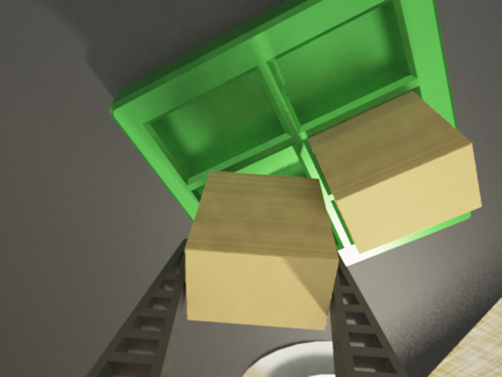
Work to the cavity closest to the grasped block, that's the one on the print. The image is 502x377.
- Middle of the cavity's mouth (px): x=258, y=194
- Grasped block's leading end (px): x=262, y=204
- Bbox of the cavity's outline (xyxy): [196, 148, 316, 235]
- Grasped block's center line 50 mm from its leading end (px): x=259, y=276
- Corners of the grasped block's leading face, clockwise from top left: x=210, y=170, x=319, y=178, x=310, y=235, x=209, y=228
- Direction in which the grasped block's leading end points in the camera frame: [0.05, -0.47, 0.88]
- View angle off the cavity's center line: 37°
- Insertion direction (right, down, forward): [-0.09, -0.58, 0.81]
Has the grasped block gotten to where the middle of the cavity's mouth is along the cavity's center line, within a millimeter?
No
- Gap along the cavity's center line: 8.7 mm
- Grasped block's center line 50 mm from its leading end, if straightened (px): x=278, y=289
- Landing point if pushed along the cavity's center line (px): x=260, y=193
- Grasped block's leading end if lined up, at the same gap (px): x=260, y=206
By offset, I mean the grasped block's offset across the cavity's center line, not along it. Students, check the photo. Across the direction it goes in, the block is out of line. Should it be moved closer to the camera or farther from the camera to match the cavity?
Farther
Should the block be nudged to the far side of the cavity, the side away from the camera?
Yes
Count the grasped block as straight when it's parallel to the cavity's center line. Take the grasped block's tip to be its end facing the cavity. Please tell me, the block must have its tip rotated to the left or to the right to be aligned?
To the left.
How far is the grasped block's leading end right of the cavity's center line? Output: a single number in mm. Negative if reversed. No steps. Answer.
1.1
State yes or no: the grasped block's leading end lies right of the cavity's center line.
Yes
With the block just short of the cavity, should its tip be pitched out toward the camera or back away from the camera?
Out toward the camera
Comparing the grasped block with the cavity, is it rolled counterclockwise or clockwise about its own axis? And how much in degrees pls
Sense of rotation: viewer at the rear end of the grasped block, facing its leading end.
Clockwise, 29°
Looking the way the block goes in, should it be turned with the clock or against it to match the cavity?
Against it
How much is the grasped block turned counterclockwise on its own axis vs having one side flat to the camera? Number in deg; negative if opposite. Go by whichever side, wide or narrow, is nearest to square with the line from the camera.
-2
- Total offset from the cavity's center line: 1.4 mm
